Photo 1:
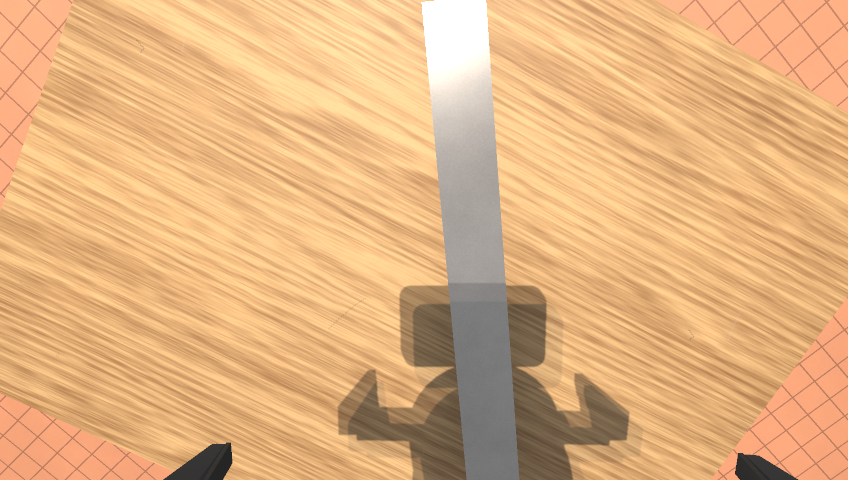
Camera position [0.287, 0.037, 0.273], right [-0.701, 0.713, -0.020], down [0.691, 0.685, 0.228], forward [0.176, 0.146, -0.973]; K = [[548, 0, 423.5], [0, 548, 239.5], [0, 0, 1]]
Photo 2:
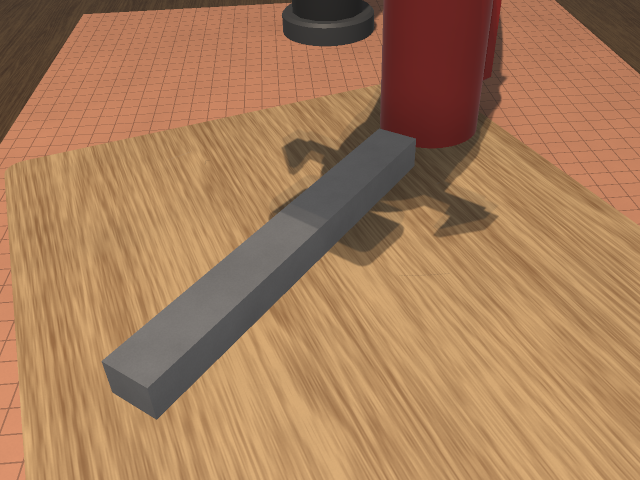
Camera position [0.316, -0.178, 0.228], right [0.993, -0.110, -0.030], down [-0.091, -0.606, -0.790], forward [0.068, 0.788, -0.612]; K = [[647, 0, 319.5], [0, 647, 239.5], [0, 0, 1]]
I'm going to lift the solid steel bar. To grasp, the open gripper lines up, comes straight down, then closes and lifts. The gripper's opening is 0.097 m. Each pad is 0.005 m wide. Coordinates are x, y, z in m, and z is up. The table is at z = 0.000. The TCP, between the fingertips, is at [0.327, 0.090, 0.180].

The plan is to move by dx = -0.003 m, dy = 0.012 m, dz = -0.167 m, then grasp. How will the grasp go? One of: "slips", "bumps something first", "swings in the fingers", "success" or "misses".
success
